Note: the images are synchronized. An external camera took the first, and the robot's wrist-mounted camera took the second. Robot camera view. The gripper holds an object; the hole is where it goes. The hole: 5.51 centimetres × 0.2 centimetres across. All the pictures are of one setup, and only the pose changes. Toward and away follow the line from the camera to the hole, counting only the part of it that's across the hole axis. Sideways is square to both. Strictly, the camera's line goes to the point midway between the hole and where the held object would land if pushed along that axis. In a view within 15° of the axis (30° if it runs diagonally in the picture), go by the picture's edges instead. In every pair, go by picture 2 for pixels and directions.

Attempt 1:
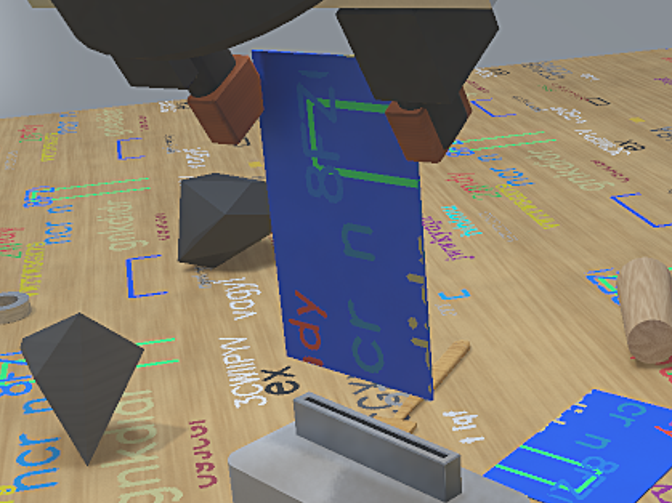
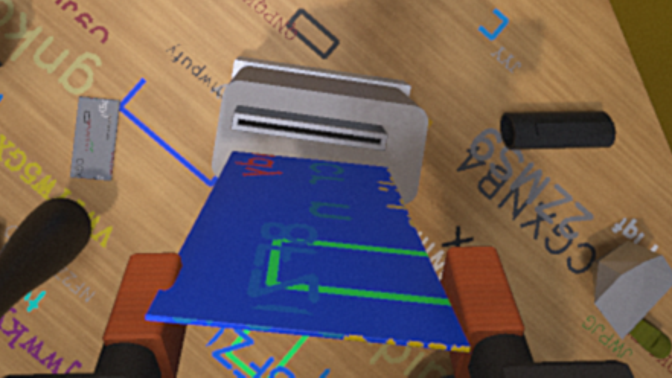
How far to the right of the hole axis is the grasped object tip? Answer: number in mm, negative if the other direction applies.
-1
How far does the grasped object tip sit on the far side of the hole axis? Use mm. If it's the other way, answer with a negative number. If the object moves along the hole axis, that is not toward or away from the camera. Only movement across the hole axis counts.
5
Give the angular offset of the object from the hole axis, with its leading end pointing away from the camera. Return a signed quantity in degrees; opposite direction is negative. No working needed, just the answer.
1.1
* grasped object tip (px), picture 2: (309, 159)
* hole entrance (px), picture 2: (310, 132)
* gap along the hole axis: 17 mm

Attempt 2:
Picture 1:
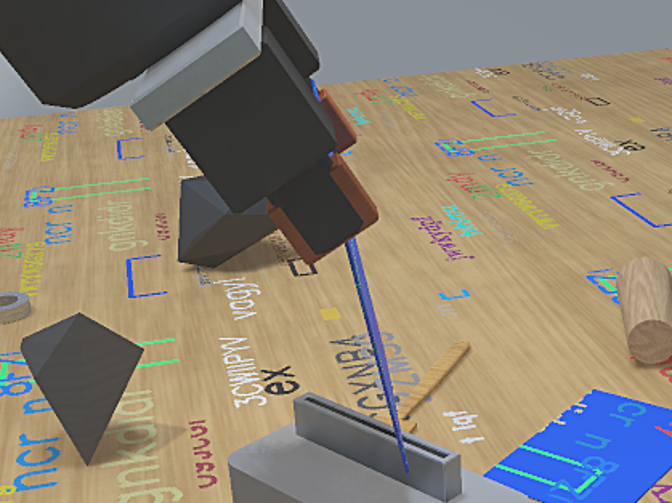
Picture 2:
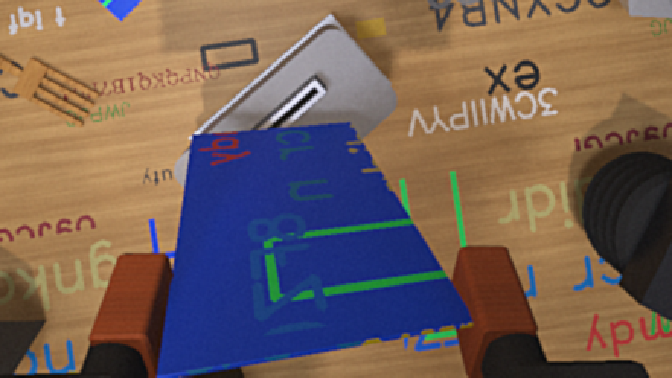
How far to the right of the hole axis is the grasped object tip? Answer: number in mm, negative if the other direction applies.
4
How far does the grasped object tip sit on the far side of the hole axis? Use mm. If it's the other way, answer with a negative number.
-8
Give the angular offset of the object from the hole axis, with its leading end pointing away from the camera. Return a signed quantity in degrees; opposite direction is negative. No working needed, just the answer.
-5.8
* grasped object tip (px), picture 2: (273, 129)
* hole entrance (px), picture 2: (258, 140)
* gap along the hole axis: 8 mm

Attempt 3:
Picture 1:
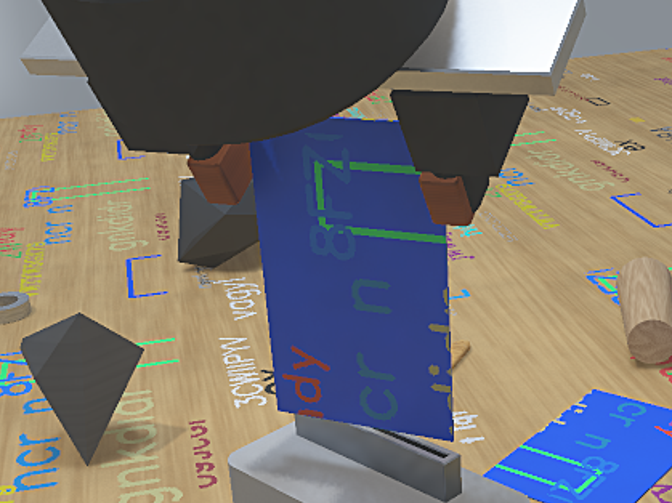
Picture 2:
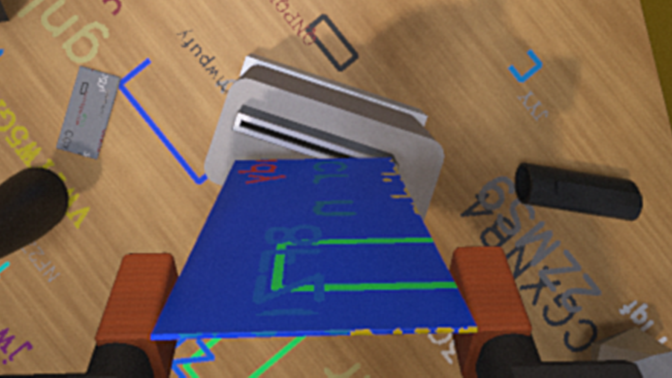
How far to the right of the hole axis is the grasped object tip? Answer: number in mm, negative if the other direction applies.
-1
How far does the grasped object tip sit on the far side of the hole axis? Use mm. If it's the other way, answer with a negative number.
4
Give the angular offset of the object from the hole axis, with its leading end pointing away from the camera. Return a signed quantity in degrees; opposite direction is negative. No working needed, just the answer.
0.0
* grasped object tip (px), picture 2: (313, 159)
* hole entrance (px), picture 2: (315, 147)
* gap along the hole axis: 1 mm

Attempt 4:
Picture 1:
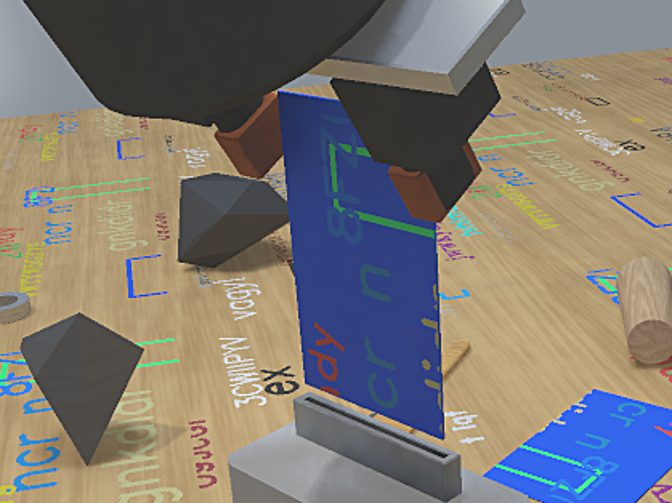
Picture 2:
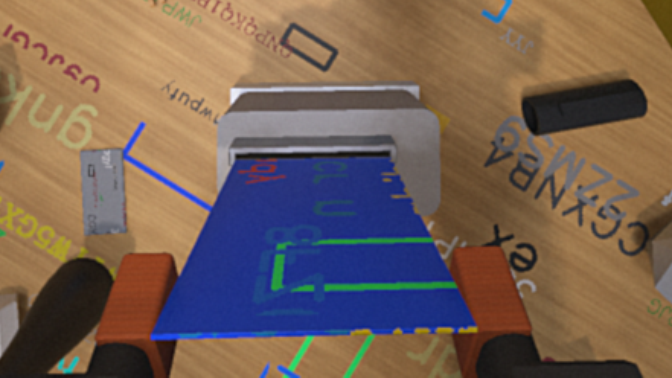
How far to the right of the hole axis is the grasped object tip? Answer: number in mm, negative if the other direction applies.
0
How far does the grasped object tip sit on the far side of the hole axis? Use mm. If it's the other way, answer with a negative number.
0
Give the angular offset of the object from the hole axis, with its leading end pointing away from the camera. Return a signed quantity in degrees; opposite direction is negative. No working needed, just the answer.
0.0
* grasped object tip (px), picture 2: (313, 159)
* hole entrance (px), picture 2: (313, 155)
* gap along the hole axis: 5 mm

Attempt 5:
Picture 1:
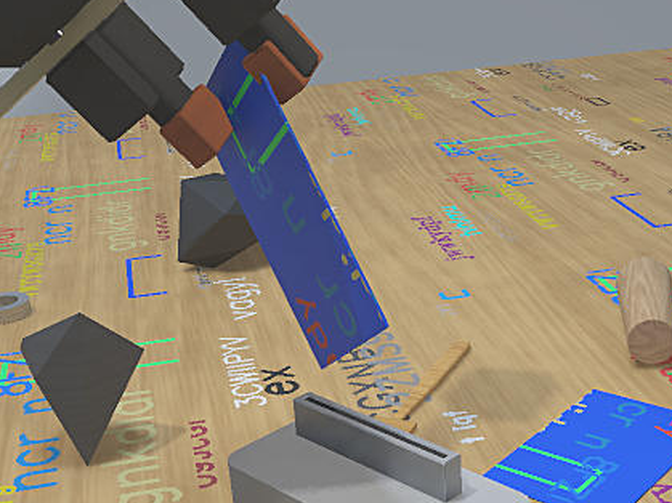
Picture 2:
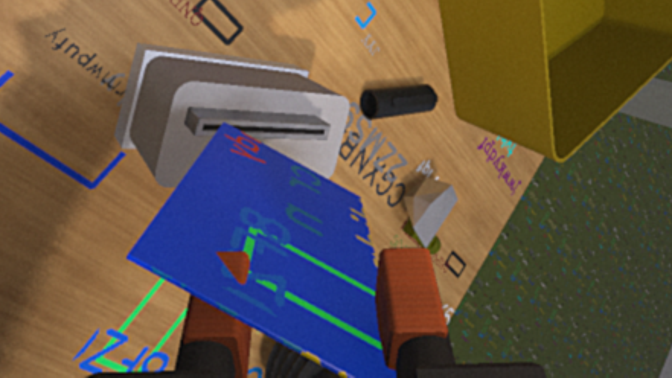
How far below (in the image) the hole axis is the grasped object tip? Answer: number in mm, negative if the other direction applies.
3
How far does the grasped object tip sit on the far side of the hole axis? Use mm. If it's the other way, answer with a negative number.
-2
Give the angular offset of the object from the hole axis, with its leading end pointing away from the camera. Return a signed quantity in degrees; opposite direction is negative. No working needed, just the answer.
31.2
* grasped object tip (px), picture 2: (291, 160)
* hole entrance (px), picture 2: (269, 130)
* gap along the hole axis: 23 mm
